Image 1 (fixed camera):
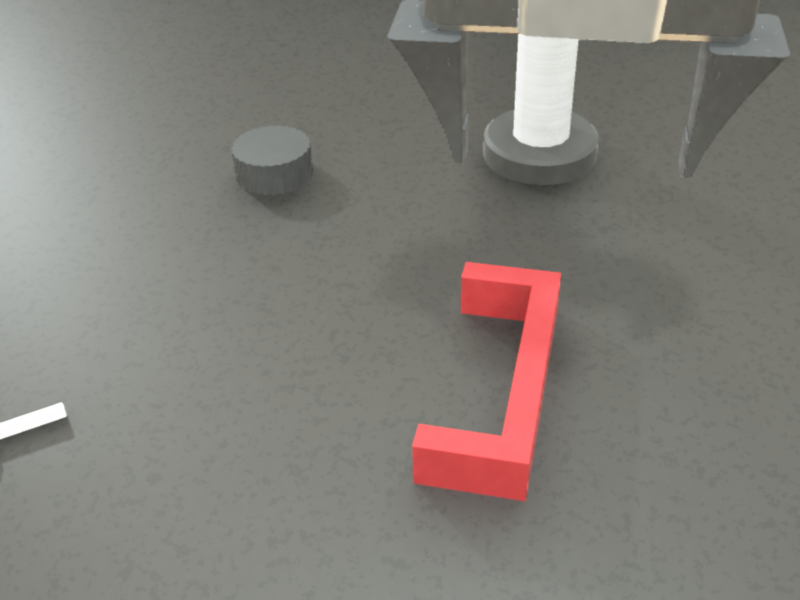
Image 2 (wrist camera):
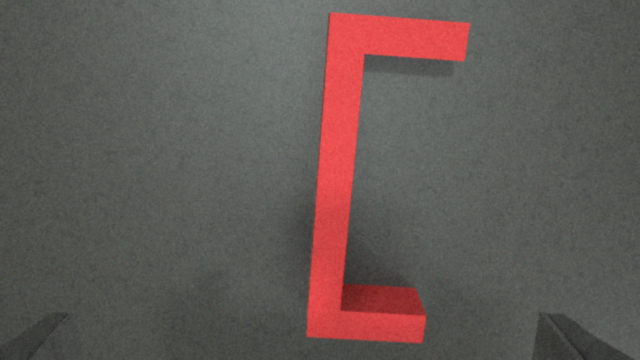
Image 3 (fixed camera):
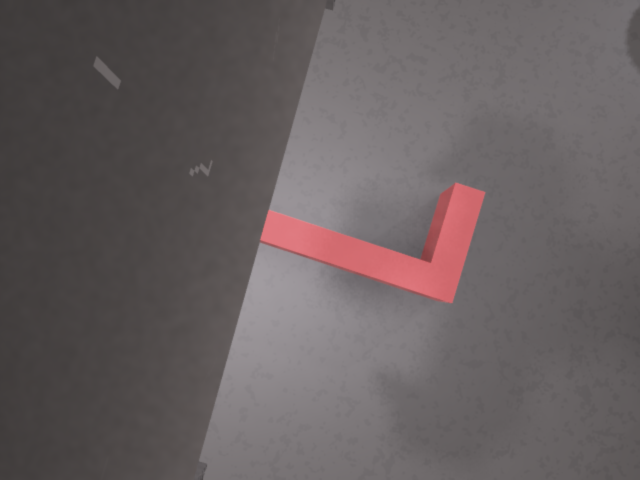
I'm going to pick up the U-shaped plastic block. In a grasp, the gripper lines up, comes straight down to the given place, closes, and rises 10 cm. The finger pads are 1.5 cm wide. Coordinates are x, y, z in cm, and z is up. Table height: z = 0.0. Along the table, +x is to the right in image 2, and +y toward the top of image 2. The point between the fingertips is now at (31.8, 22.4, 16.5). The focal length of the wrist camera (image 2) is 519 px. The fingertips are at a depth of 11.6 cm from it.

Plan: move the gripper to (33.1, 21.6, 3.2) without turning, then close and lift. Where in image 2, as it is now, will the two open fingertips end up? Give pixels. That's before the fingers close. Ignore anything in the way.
(230, 190) and (444, 191)

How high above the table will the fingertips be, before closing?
3.2 cm

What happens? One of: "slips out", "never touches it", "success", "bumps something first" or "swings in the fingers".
never touches it

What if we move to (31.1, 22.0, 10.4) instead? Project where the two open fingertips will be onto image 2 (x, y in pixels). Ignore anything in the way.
(141, 243) and (440, 244)

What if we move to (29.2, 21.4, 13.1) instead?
(46, 302) and (395, 303)

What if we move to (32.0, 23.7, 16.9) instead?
(77, 297) and (562, 298)

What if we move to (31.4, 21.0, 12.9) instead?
(125, 308) and (465, 309)
